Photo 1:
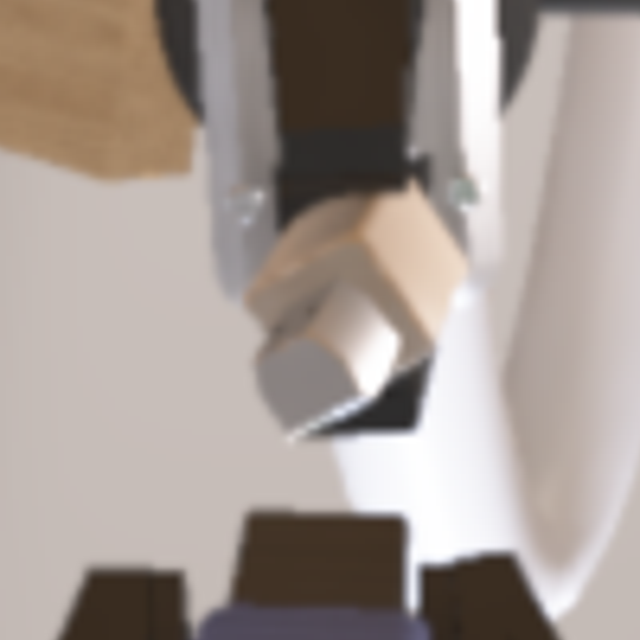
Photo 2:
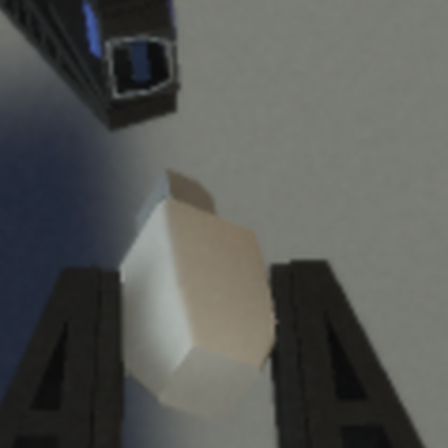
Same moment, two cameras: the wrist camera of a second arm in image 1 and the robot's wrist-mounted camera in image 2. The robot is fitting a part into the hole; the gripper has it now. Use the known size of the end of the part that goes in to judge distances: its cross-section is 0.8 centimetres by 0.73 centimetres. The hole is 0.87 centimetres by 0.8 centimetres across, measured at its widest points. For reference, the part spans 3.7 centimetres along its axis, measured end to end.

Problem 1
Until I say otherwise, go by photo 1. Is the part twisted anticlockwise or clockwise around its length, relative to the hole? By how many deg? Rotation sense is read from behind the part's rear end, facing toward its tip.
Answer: 34° clockwise
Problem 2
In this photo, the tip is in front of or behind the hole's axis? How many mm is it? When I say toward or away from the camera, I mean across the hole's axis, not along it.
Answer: 1 mm in front
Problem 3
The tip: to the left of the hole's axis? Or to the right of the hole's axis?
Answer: left
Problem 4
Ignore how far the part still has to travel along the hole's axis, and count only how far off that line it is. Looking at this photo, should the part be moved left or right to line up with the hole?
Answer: It should be moved right.
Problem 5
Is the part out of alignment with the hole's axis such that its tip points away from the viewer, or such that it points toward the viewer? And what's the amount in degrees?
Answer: 1° toward
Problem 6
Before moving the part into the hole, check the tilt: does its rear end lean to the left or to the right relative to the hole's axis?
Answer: right
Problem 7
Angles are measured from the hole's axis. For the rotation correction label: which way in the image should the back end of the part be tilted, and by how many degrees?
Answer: Left, 9°
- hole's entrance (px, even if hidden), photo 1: (327, 577)
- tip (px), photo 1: (304, 383)
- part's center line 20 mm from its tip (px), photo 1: (355, 290)
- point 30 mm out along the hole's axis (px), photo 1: (350, 380)
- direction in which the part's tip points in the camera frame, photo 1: [-0.25, 0.21, -0.95]
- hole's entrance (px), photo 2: (141, 65)
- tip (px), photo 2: (176, 203)
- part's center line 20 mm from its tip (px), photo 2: (192, 292)
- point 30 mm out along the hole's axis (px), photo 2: (168, 196)
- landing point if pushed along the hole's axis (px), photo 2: (150, 84)
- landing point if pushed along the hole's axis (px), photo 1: (275, 562)
